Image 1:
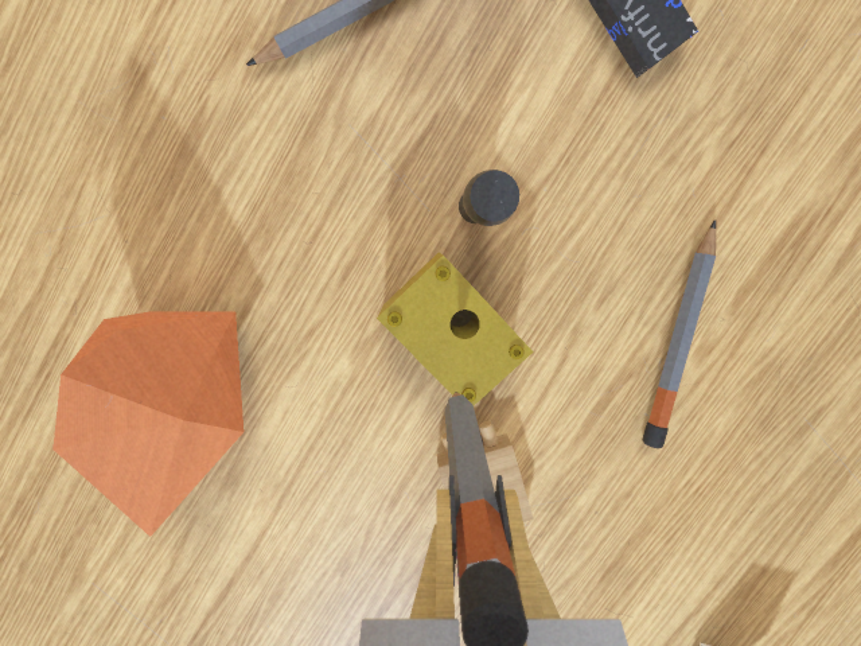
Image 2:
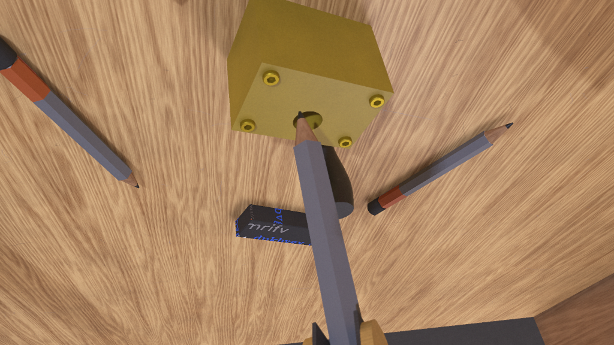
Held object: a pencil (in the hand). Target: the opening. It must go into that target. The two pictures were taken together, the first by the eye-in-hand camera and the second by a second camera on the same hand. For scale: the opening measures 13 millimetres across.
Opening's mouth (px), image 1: x=464, y=324
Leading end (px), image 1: x=456, y=392
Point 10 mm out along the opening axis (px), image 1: x=467, y=328
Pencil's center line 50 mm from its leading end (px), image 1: x=464, y=445
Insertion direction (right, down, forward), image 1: [-0.03, -0.17, 0.98]
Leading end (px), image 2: x=299, y=112
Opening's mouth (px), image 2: x=307, y=121
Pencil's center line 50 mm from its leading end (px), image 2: x=325, y=233
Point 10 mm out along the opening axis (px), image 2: x=311, y=139
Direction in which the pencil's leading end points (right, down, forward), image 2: [-0.16, -0.81, 0.56]
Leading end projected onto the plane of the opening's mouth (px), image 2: x=294, y=79
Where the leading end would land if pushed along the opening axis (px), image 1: x=453, y=381

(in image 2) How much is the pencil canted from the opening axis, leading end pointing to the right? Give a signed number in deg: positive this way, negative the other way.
-1

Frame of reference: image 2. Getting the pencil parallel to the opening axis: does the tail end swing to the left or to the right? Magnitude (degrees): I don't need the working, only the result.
Left, 1 deg

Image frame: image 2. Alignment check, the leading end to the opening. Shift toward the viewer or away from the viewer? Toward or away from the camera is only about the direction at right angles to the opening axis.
Away

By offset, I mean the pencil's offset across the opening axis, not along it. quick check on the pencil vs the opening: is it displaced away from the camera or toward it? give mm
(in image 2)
toward the camera, 26 mm

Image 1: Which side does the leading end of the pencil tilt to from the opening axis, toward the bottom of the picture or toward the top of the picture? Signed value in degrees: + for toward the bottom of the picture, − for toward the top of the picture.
0
